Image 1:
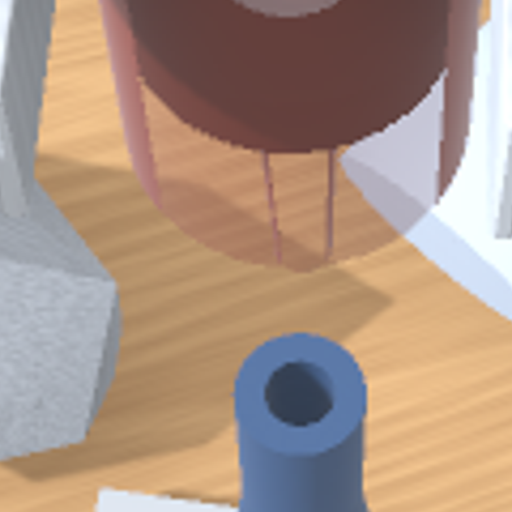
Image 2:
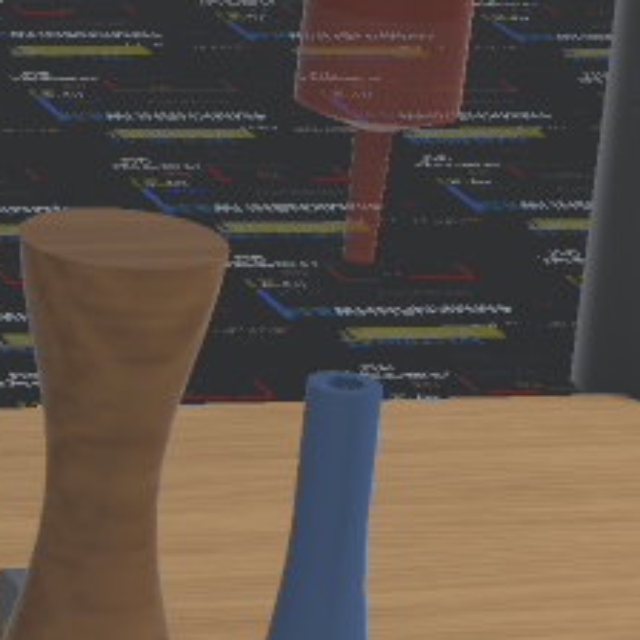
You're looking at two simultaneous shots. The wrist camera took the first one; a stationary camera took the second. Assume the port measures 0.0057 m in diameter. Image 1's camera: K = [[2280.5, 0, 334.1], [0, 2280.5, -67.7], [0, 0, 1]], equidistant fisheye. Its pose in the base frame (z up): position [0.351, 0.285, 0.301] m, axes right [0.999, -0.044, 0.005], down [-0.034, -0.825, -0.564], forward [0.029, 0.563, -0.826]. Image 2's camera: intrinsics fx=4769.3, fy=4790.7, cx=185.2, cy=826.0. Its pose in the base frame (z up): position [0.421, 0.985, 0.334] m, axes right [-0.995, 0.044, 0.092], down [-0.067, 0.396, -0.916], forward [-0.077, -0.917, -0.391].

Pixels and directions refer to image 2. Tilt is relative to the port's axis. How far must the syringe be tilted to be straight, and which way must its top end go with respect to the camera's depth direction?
2 degrees, top end toward the camera

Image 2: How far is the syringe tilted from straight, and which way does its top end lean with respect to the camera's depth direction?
2 degrees, top end away from the camera

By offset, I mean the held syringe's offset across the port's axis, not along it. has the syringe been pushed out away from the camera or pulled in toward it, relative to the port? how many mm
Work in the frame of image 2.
pulled in toward the camera, 4 mm

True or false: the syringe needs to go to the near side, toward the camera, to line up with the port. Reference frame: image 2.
False
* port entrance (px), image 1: (300, 393)
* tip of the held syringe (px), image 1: (303, 247)
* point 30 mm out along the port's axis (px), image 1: (296, 222)
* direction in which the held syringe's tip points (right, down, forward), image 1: [0.01, 0.54, 0.84]
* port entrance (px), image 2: (344, 383)
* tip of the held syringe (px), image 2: (357, 258)
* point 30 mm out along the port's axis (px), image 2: (368, 172)
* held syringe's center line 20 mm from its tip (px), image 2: (375, 113)
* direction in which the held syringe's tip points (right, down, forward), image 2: [-0.11, 0.93, 0.36]
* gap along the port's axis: 19 mm
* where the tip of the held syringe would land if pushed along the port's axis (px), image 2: (343, 391)
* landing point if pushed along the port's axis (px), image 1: (305, 351)

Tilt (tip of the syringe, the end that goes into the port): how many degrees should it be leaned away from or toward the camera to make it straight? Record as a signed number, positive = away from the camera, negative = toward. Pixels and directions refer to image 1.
-2°

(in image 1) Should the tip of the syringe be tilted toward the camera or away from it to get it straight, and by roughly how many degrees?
Toward the camera, 2°
